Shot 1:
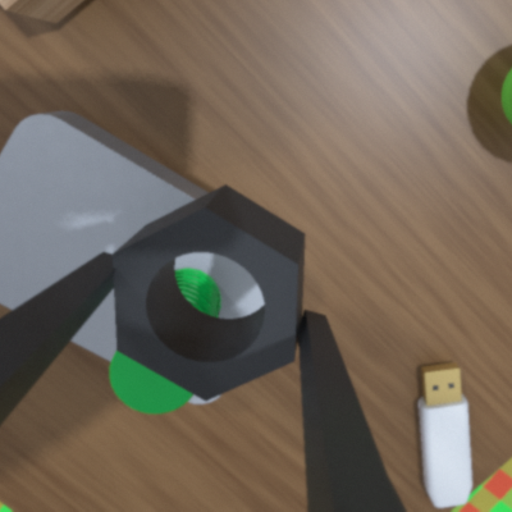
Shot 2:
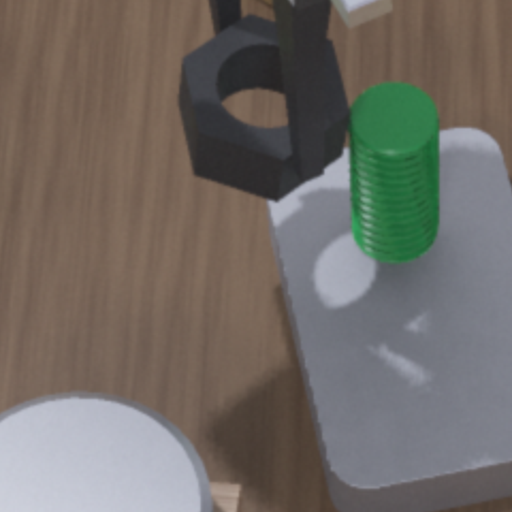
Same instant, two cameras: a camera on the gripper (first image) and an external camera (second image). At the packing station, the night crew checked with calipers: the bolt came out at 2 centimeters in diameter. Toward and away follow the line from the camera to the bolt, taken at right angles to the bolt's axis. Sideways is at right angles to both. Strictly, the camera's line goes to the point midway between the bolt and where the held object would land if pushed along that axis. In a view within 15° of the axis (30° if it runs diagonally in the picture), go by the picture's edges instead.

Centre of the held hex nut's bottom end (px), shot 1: (225, 271)
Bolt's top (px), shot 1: (154, 375)
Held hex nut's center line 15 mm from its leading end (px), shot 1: (207, 303)
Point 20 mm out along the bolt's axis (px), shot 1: (129, 431)
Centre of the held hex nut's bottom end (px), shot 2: (259, 129)
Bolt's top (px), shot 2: (393, 116)
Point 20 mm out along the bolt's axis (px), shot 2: (392, 60)
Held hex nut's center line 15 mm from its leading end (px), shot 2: (265, 90)
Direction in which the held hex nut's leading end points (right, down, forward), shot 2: [-0.13, 0.57, 0.81]
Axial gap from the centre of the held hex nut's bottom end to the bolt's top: 3 mm
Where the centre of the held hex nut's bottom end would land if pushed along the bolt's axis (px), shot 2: (260, 138)
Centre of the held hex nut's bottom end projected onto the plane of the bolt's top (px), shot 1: (227, 266)
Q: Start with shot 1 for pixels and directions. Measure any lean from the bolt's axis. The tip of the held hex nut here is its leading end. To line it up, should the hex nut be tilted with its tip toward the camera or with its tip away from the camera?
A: Tilt it 6° with its tip away from the camera.
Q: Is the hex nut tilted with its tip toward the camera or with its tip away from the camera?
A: It's tilted 6° with its tip toward the camera.
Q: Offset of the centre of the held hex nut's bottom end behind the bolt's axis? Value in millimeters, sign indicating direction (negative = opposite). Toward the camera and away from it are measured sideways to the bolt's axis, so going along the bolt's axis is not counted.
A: -28
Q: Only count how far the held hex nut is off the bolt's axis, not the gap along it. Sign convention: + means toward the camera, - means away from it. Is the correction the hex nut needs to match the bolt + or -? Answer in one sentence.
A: The correction is -.
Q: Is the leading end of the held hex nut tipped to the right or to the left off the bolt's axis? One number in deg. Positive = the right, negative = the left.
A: 5
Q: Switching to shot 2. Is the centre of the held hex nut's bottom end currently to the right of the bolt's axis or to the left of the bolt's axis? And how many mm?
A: Left, 29 mm
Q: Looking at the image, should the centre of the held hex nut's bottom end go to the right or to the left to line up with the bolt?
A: Right
